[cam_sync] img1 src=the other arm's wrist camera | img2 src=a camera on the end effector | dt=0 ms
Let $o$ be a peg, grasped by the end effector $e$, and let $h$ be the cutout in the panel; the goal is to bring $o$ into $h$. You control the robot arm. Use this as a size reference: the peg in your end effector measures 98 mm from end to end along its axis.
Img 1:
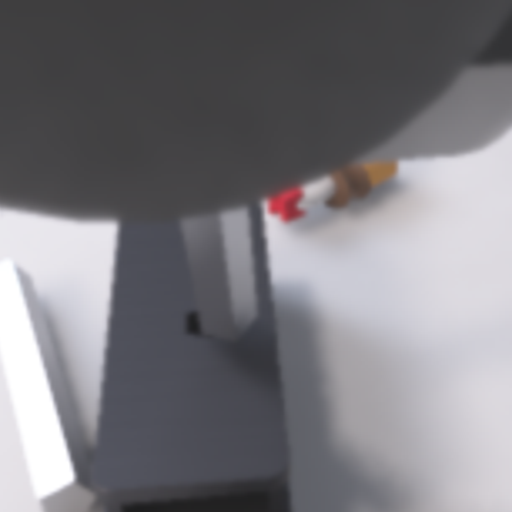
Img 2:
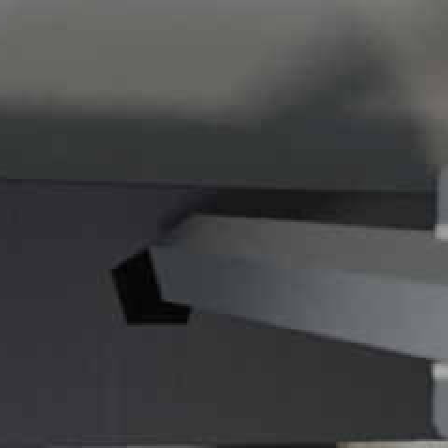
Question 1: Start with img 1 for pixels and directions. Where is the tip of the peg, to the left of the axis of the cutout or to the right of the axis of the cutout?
Right
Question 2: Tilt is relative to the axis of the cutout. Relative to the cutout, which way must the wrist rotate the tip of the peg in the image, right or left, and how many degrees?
Left, 2 degrees
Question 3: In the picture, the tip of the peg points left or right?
right
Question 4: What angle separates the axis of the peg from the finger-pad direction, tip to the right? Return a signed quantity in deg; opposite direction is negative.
0
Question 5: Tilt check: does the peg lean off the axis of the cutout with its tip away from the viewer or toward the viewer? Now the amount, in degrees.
26° away
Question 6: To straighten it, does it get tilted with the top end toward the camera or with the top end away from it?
Top away
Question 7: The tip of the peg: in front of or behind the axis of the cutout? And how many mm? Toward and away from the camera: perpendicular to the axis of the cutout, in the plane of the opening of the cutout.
5.1 mm in front
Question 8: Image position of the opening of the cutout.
[210, 322]
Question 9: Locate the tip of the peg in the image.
[226, 317]
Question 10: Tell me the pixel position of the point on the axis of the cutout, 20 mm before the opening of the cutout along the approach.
[204, 253]
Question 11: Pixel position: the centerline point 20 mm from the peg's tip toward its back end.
[220, 275]
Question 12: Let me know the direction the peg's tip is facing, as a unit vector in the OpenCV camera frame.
[-0.06, 0.46, 0.89]
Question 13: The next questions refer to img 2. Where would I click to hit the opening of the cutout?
[157, 286]
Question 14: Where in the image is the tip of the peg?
[191, 261]
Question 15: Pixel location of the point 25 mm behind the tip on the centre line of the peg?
[269, 273]
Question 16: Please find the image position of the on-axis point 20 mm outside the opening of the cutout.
[148, 295]
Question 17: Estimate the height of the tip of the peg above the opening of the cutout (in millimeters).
4.7
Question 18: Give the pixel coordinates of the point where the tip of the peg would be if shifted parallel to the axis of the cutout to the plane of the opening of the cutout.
[192, 260]
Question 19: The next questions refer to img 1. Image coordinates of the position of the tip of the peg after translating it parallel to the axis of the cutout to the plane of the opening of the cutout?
[228, 333]
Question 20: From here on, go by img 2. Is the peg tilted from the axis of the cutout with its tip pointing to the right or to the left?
Left
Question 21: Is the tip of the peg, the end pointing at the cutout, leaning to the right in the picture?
No
